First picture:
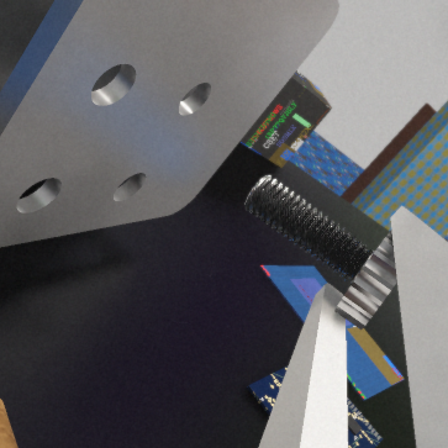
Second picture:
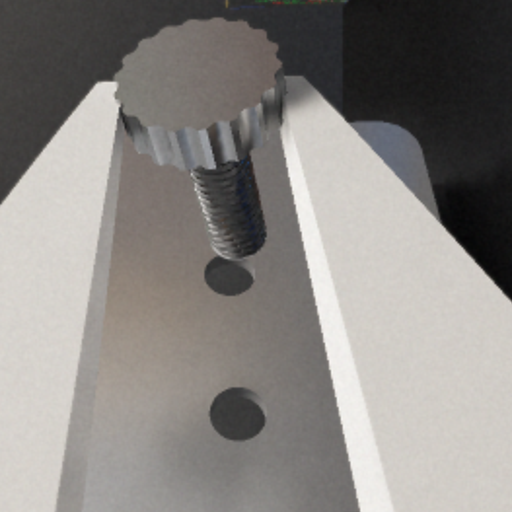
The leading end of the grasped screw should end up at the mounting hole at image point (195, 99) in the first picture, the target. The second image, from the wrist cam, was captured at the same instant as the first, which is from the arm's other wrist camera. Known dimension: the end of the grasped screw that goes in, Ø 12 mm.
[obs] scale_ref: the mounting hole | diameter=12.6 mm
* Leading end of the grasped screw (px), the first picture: (257, 191)
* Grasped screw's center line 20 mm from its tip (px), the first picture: (316, 234)
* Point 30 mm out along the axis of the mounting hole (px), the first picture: (265, 171)
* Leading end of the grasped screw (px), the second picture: (238, 238)
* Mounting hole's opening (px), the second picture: (229, 274)
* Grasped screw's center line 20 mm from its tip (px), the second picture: (222, 172)
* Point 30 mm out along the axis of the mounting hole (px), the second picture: (230, 197)
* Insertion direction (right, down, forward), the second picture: [0.00, 0.67, 0.74]
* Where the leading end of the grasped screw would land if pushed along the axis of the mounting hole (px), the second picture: (236, 330)
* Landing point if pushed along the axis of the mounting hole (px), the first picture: (162, 96)
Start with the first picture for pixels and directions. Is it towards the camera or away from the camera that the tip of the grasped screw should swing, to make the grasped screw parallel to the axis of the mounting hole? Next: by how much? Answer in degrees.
0.8 deg towards
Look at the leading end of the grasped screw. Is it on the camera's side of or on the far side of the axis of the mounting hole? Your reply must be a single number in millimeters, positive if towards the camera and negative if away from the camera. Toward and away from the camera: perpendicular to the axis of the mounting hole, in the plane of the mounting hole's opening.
14.8
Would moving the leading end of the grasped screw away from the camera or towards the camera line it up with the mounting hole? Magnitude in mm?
14.8 mm away
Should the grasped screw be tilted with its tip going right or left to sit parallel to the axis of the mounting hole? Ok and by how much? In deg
10.0 deg right
